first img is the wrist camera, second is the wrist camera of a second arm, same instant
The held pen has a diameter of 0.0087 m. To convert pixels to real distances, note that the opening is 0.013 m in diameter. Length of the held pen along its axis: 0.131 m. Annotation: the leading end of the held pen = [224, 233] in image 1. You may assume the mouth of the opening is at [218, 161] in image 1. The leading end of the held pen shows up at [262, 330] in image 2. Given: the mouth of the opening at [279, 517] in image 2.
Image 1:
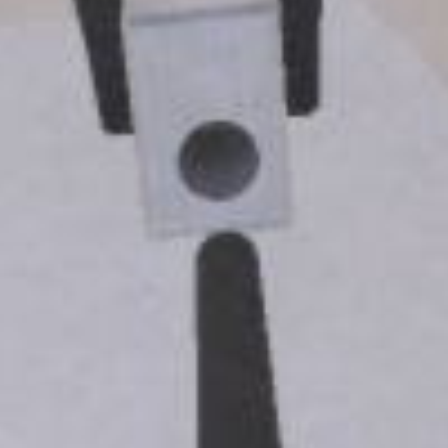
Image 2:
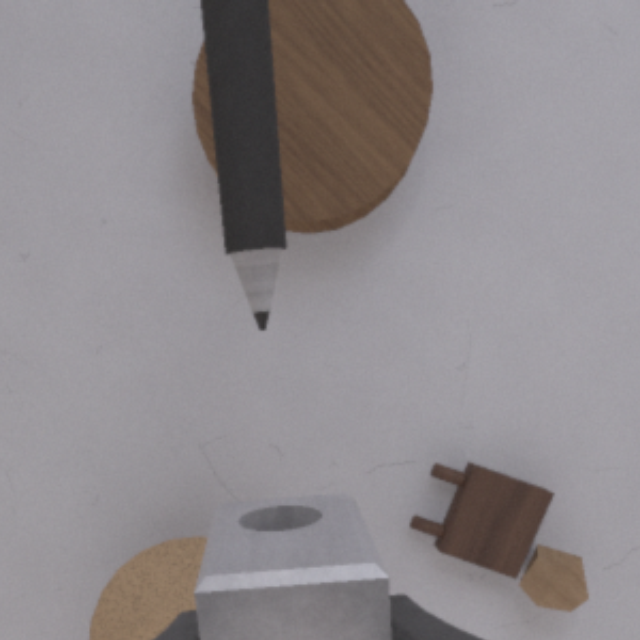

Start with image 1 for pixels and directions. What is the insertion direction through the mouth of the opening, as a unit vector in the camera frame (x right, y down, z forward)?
[0.03, -0.51, 0.86]
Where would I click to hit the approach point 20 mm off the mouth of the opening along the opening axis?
[221, 204]
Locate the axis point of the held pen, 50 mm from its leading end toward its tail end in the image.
[235, 389]
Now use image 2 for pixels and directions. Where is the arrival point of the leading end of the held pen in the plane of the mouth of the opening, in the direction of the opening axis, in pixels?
[278, 514]
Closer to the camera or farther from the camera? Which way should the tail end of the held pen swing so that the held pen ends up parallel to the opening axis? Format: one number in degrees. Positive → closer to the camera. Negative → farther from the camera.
0
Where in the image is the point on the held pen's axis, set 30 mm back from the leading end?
[242, 98]
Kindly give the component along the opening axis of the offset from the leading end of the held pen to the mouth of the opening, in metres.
0.0281 m
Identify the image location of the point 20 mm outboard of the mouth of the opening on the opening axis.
[268, 387]
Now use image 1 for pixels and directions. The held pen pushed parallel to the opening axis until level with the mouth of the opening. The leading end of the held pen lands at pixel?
[220, 170]
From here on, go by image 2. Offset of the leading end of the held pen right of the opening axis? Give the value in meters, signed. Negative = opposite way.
-0.0002
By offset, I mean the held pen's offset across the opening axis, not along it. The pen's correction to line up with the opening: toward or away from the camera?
Toward
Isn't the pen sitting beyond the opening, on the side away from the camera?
Yes
